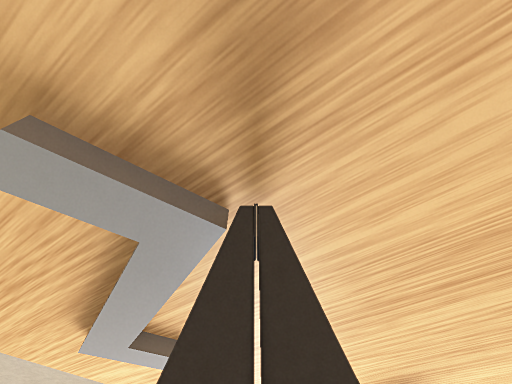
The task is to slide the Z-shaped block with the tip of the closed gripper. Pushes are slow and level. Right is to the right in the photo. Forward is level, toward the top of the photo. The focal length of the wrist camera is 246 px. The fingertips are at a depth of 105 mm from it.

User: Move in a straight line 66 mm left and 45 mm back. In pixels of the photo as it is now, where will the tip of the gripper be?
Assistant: (133, 278)

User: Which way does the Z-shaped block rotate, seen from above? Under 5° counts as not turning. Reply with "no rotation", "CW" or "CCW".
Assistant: CCW

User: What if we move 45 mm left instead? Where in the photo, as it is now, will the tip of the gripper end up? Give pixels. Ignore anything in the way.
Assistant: (149, 216)
